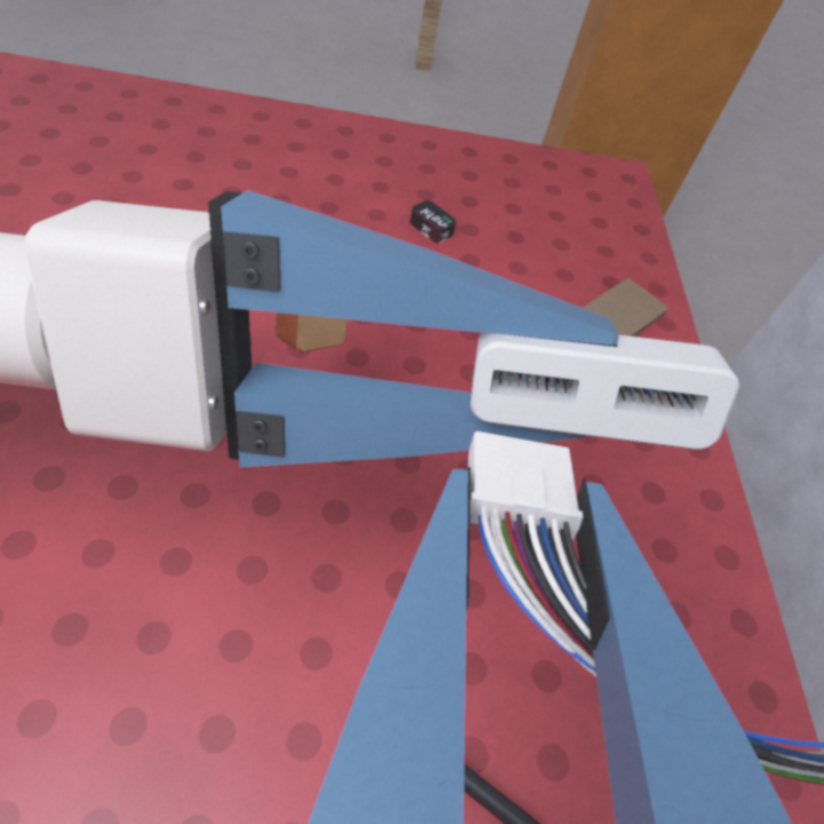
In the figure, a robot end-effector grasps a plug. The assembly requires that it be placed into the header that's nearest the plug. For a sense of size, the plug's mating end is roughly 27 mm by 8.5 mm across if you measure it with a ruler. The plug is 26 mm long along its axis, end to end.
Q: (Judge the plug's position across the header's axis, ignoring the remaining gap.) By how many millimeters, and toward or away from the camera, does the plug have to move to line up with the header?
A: 4.5 mm toward the camera.

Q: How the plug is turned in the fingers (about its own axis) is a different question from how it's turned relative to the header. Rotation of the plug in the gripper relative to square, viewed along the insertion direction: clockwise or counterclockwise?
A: Clockwise

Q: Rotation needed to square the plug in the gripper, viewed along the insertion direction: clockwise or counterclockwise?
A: Counterclockwise

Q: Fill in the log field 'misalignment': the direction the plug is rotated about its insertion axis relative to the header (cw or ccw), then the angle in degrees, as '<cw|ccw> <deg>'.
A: cw 6

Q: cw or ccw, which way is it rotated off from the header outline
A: cw

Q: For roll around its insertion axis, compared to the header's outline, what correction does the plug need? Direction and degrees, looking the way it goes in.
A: Counterclockwise 6°

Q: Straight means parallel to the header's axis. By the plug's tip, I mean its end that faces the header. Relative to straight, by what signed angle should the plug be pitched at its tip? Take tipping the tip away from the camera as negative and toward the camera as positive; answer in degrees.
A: -10°

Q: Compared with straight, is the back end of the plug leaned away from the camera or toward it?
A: Away from the camera

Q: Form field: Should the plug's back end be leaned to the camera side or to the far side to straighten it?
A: The back end should be leaned 10° to the camera side.

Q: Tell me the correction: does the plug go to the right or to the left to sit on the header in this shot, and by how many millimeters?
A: To the right, 5.8 millimeters

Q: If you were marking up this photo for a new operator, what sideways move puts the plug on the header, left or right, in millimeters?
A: Right, 5.8 mm
